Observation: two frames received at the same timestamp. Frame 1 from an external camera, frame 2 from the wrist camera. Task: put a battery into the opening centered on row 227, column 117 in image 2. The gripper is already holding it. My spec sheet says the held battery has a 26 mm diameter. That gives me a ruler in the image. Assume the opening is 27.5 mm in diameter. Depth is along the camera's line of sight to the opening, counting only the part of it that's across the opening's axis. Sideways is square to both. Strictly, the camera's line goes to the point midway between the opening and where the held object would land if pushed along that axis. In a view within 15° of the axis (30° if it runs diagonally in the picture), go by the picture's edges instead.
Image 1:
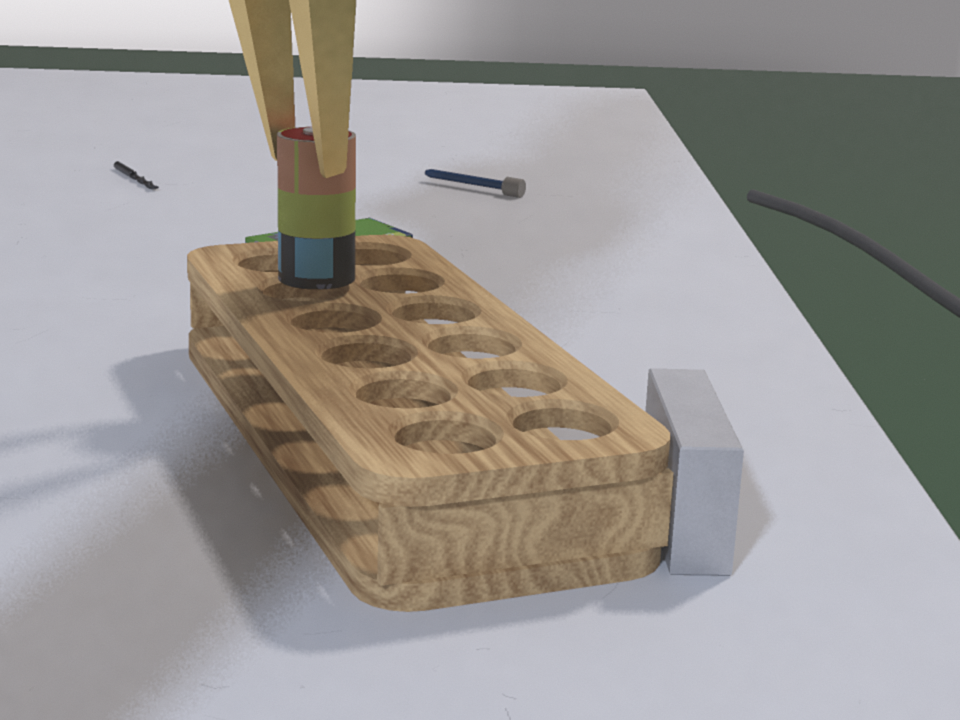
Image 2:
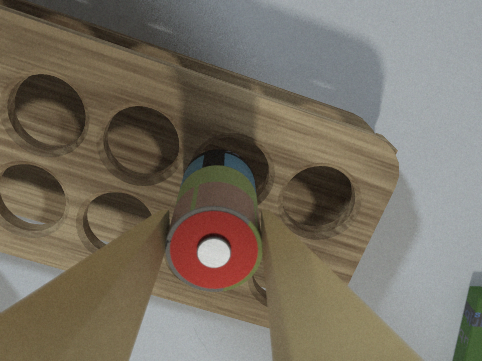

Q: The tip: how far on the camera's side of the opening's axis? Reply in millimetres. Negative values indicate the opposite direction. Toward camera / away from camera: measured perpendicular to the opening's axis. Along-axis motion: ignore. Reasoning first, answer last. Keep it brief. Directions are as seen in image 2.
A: Image 2: tip at (218, 183), opening at (117, 227)
Image 1: tip at (316, 279), opening at (433, 309)
Let g be the gap along the axis, d the offset away from image 2's camera, and s the offset to the right in image 2
s ≈ 29.8 mm
In image 2 it looks -29.8 mm out along the axis: 0.49 g + 0.86 d - 0.14 s = -29.8
In image 1 it looks 8.7 mm out along the axis: 0.95 g + 0.1 d + 0.29 s = 8.7
Solving: g = 3.4 mm, d = -31.7 mm
=> +31.7
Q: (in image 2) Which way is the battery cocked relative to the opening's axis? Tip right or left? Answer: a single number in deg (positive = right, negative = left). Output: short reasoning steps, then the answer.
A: Tip at (218, 183)
50 mm back along its center line: (214, 251)
If it were straight, that would be at (210, 251)
The difference has a component of 3.0 px right
At about 3.74 px/mm, that's 3.0 / 3.74 = 0.8 mm
Its rear end leans asin(0.8 / 50) = 1° that way, so its tip points left
=> -1
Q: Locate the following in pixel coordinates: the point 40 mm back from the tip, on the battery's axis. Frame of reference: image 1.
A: (316, 163)
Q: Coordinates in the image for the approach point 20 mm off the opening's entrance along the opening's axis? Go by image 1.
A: (435, 250)
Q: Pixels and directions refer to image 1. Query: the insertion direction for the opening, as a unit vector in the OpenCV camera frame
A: [-0.04, 0.94, 0.33]
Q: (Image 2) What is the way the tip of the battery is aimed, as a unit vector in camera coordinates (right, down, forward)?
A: [-0.02, -0.36, 0.93]
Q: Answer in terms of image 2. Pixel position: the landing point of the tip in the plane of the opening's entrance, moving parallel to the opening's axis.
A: (219, 179)
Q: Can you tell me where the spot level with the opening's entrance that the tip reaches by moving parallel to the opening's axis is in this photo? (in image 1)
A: (316, 289)
